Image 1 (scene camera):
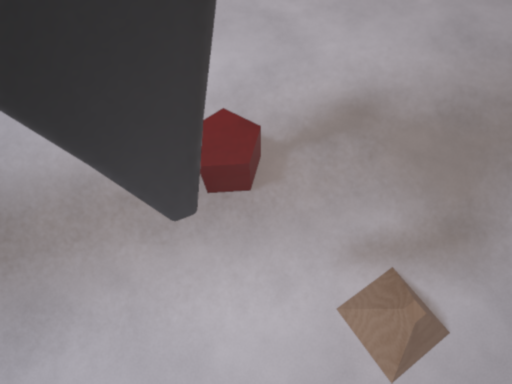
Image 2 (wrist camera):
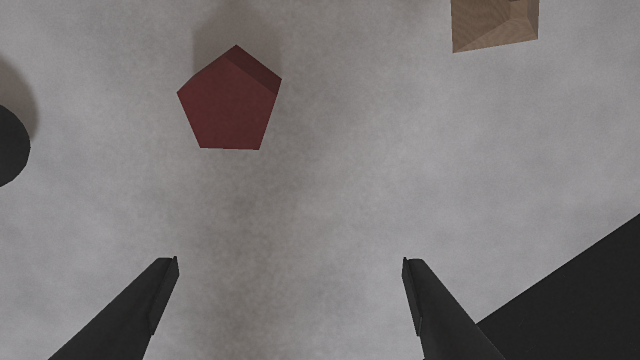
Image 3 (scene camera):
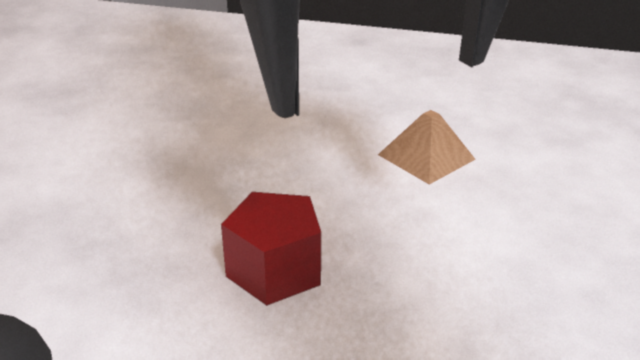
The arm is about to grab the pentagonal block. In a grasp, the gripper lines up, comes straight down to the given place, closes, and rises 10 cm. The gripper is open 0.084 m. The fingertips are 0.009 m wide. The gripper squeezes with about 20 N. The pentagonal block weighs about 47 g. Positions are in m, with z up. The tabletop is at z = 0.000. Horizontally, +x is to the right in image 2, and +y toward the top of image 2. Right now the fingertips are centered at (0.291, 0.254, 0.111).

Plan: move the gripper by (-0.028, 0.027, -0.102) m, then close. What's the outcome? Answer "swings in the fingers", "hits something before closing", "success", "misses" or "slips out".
success

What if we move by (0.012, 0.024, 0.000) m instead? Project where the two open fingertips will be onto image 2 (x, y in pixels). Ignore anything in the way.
(202, 210) and (440, 211)

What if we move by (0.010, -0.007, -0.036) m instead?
(224, 230) and (410, 231)
